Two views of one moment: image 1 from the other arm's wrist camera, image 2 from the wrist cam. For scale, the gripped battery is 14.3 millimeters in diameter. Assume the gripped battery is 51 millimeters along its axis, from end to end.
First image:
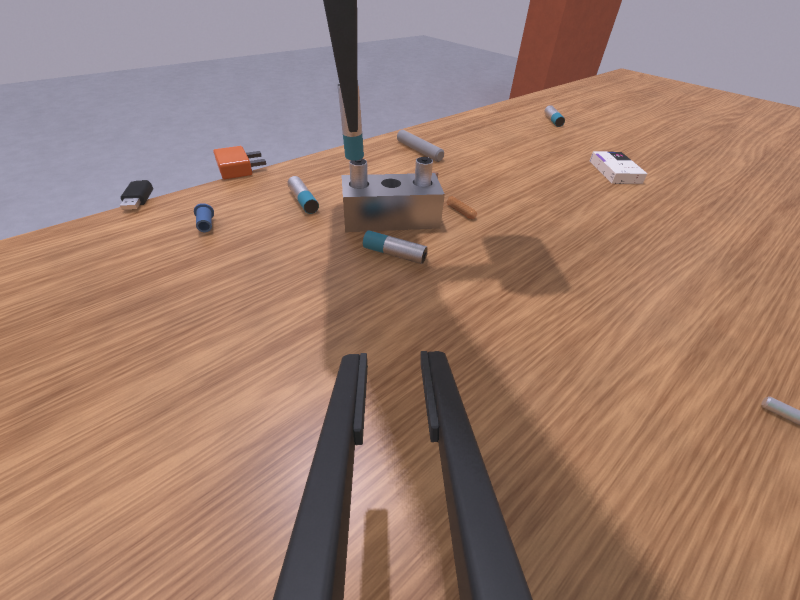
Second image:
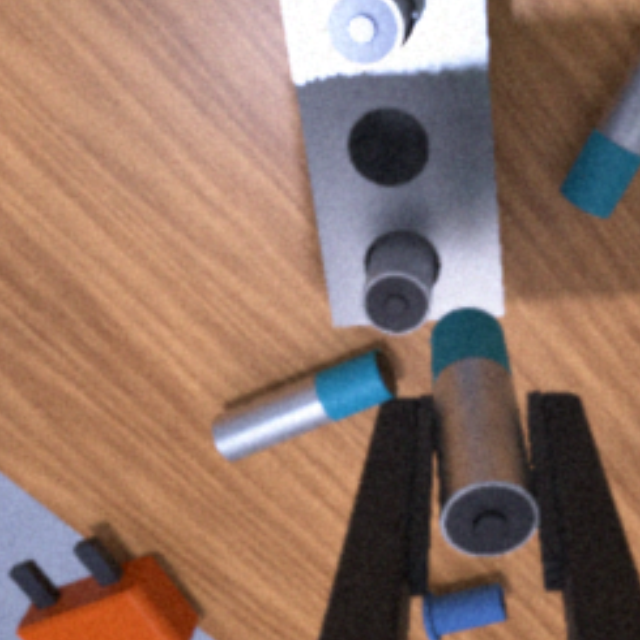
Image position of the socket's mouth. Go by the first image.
(391, 183)

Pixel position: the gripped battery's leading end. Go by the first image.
(354, 156)

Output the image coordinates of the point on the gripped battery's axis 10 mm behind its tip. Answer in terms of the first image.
(353, 143)

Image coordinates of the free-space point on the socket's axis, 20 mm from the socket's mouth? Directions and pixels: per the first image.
(391, 160)

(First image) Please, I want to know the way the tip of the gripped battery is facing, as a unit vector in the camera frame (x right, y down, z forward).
[0.00, 0.69, 0.73]

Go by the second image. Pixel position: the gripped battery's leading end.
(467, 338)

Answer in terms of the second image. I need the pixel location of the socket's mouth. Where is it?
(388, 147)

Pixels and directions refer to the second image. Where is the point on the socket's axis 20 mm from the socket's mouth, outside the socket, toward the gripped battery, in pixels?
(380, 177)

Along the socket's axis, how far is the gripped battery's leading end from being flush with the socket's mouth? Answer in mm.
29.5 mm

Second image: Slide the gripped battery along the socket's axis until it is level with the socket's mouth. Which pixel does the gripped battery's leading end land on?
(466, 275)

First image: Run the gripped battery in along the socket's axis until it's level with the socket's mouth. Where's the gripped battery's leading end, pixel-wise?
(356, 192)

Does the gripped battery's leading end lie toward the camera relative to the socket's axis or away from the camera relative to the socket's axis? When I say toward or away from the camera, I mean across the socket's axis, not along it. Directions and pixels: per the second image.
Away

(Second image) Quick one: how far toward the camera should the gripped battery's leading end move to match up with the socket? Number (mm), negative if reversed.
27.2

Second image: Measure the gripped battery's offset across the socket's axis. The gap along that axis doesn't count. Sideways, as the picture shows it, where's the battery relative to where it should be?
Too far right

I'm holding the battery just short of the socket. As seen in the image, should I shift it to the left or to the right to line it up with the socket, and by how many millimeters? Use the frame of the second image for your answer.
To the left, 19.6 mm

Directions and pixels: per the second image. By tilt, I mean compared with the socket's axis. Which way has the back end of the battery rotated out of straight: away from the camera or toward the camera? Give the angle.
Away from the camera, 2°

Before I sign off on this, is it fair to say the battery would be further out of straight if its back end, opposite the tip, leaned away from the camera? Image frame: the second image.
Yes

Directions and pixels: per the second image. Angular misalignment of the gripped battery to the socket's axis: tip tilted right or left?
Left

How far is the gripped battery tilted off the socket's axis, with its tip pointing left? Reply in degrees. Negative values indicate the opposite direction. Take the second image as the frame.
4

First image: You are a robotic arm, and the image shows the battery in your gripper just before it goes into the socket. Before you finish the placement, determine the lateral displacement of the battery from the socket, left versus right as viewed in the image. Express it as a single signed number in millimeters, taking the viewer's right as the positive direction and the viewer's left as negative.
-29.1 mm

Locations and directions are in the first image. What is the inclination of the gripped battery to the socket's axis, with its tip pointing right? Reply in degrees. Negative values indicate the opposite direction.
3

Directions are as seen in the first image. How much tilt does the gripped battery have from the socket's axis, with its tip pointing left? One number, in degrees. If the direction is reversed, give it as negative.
-3
